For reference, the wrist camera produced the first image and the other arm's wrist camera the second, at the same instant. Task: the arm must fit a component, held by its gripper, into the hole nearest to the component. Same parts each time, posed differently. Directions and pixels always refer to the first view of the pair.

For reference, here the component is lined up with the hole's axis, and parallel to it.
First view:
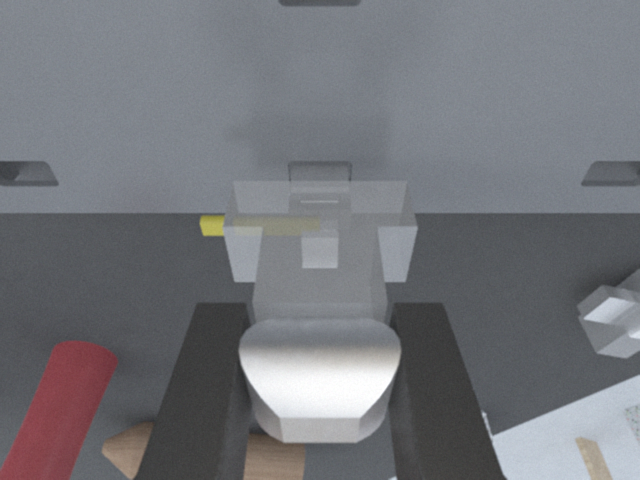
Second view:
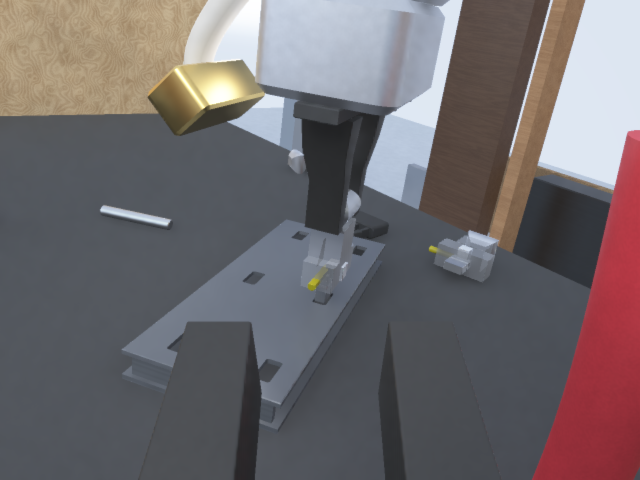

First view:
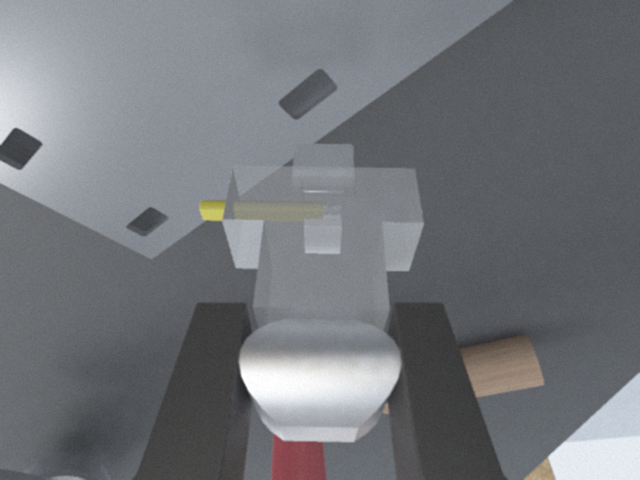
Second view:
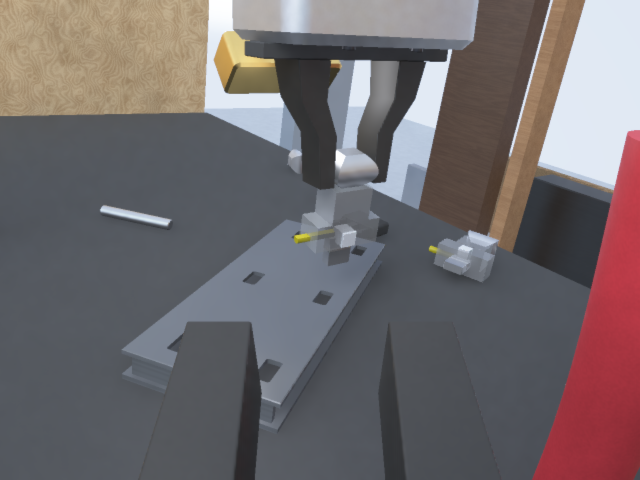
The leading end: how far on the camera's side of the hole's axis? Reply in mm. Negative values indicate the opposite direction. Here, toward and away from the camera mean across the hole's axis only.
-2
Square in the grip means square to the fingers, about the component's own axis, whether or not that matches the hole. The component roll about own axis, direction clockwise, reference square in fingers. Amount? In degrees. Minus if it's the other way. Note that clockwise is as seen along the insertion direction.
0

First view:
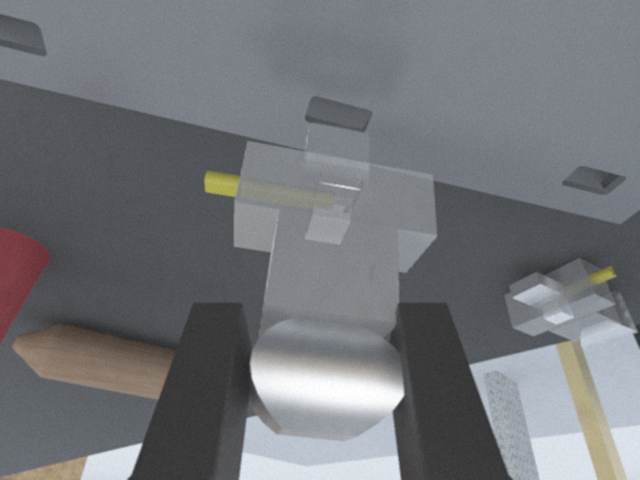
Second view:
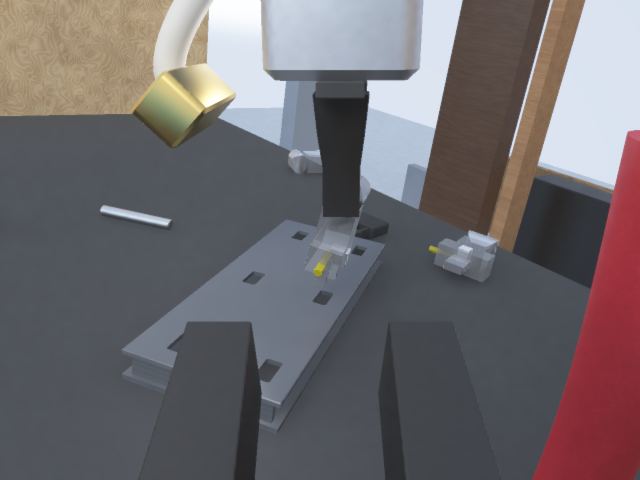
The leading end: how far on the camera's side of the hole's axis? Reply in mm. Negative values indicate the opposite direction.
2
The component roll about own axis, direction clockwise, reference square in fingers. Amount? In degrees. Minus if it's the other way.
10

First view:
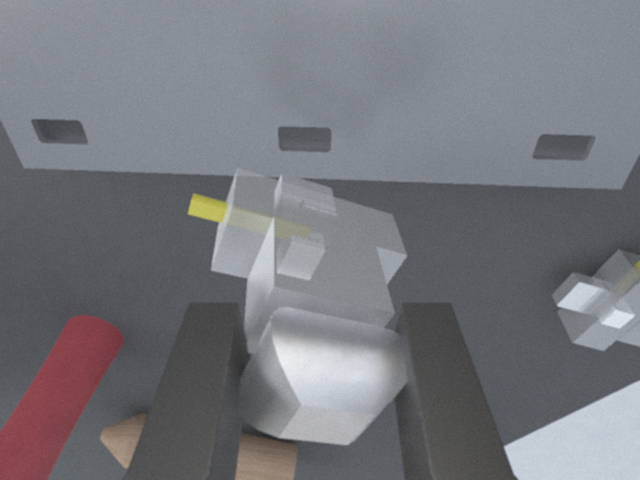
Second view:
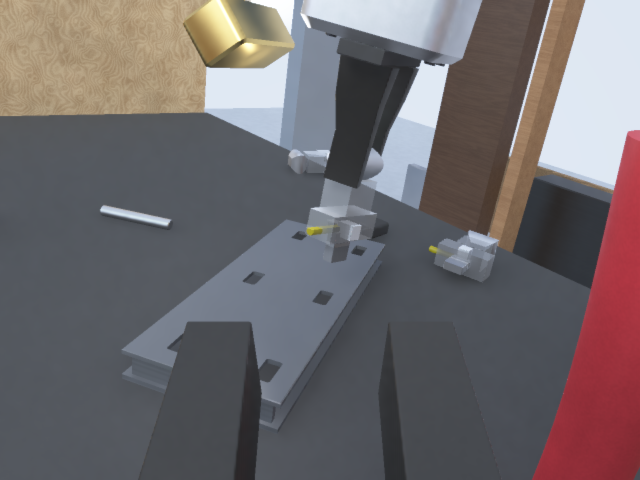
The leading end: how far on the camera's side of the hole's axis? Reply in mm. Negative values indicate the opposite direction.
-2
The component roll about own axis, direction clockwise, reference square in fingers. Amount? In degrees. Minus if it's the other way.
22

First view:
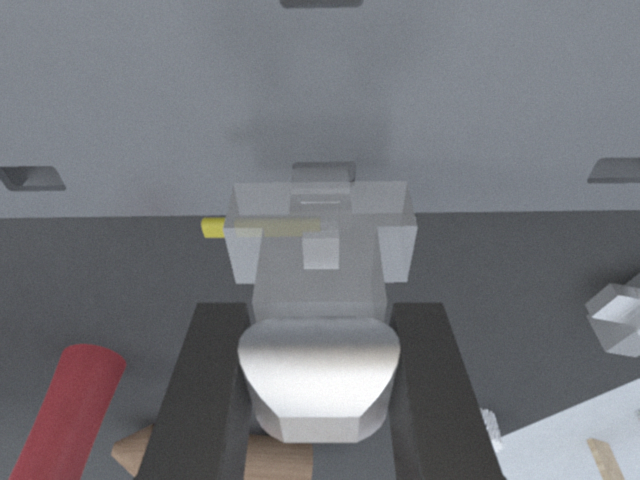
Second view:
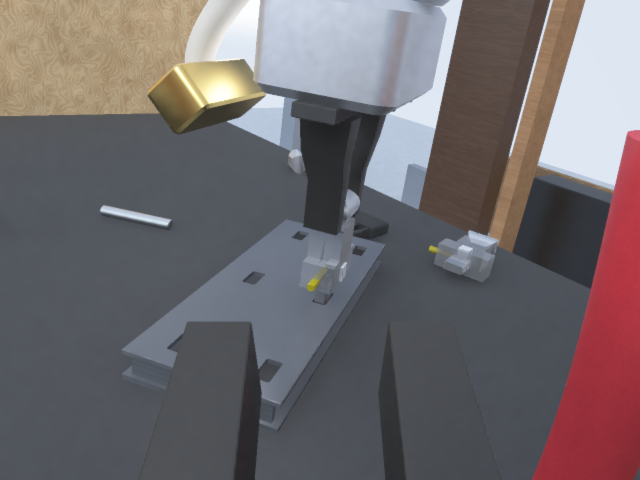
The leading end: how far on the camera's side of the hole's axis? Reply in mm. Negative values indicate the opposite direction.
0
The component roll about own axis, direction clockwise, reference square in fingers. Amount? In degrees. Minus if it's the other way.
-1

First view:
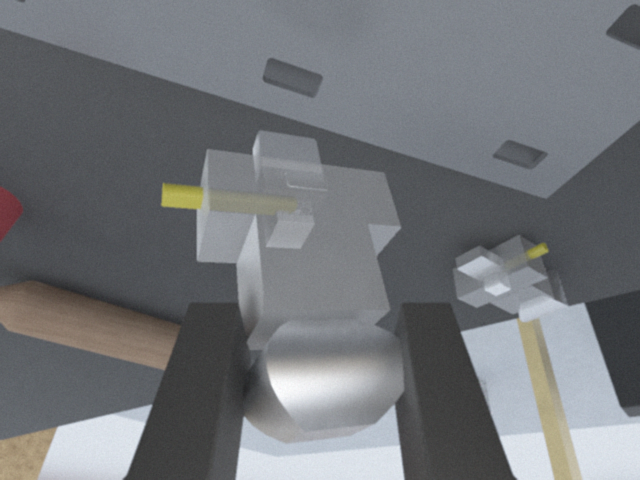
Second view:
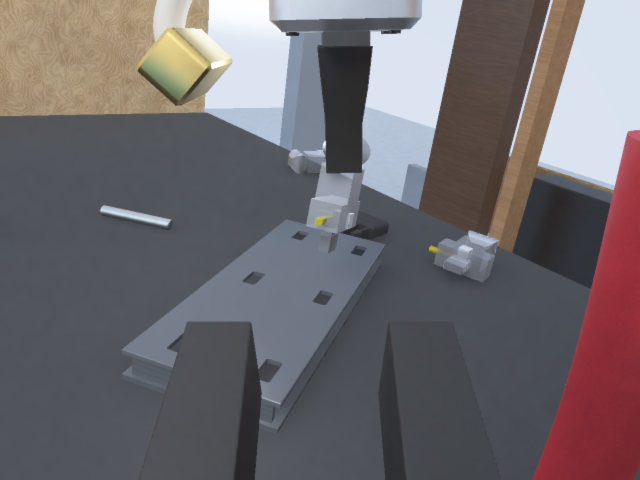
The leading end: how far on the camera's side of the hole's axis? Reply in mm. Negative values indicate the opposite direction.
2
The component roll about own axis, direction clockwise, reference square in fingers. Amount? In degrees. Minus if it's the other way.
20
